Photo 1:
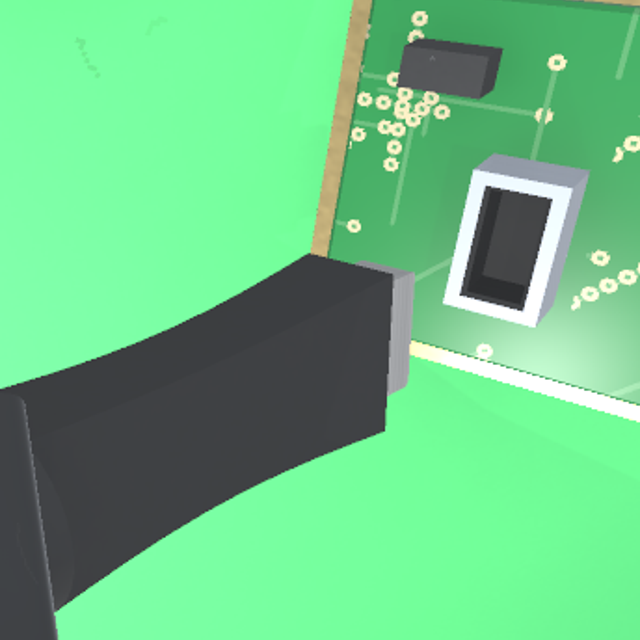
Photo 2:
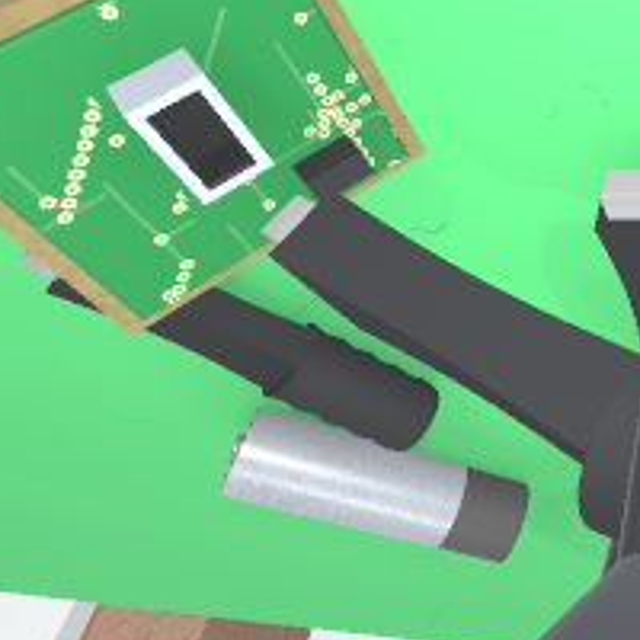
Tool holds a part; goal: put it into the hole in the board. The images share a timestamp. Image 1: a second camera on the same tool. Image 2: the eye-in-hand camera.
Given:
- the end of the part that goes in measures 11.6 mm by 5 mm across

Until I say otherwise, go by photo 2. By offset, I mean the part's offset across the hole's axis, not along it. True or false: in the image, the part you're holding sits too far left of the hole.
False
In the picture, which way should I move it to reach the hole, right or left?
left
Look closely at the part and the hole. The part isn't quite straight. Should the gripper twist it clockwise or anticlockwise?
clockwise
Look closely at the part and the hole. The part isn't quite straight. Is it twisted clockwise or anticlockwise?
anticlockwise
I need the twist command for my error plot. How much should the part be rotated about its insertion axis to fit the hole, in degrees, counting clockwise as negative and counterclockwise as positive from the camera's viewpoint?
-7°
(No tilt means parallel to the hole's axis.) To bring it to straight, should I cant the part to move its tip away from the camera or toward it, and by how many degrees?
Tip toward the camera, 4°
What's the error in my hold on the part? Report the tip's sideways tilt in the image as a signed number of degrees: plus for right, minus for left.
-14°
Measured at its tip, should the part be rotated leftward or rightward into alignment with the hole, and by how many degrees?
Rightward, 14°
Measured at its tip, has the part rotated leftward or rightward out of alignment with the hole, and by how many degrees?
Leftward, 14°
